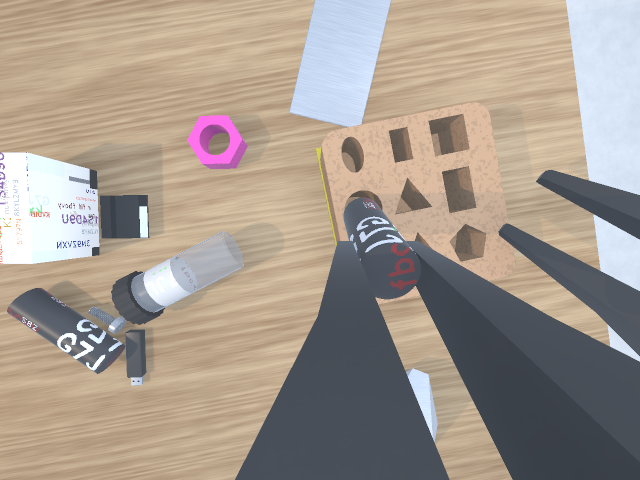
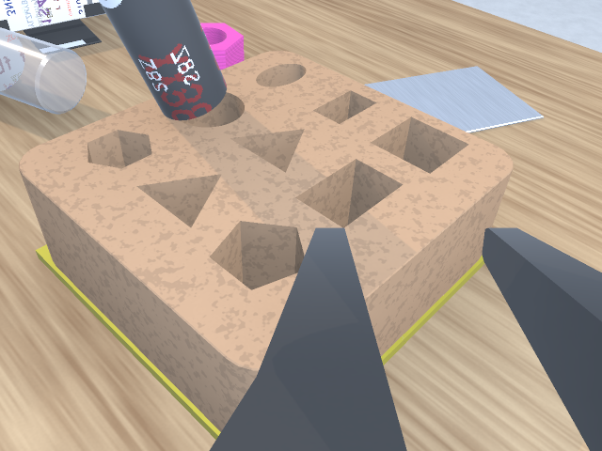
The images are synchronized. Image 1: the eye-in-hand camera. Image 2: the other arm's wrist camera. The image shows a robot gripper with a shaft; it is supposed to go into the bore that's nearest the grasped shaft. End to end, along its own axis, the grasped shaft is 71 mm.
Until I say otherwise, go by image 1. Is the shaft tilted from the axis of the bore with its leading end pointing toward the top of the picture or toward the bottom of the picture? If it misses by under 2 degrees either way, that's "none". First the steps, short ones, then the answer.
Leading end at [362, 216]
50 mm back along its center line: [378, 249]
If it were straight, that would be at [382, 211]
The difference has a component of 38.2 px toward the bottom of the picture
At about 2.37 px/mm, that's 38.2 / 2.37 = 16.1 mm
Its tail end leans asin(16.1 / 50) = 19° that way, so its leading end points toward the top of the picture
=> up

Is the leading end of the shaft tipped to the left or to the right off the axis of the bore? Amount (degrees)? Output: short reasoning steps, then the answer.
Leading end at [362, 216]
50 mm back along its center line: [378, 249]
If it were straight, that would be at [382, 211]
The difference has a component of 2.6 px to the left
At about 2.35 px/mm, that's 2.6 / 2.35 = 1.1 mm
Its tail end leans asin(1.1 / 50) = 1° that way, so its leading end points to the right
=> 1 degree right

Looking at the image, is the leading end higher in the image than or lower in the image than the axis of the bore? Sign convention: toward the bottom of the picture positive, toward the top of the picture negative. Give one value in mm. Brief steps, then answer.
Leading end at [362, 216], bore at [363, 209]
Gap along the axis ≈ 4.7 mm
Pushed straight in, it lands at [360, 216]
Its miss has a component of 6.9 px toward the bottom of the picture
Scale that way ≈ 1.65 px/mm
Offset = 6.9 / 1.65 = 4.2 mm
=> 4.2
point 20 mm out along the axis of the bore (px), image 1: [370, 207]
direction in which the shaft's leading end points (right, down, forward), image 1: [0.00, -0.36, 0.93]
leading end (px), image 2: [193, 96]
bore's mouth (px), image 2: [208, 107]
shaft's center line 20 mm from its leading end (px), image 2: [167, 43]
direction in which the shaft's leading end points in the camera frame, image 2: [0.24, 0.60, 0.77]
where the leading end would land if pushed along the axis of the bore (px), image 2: [194, 109]
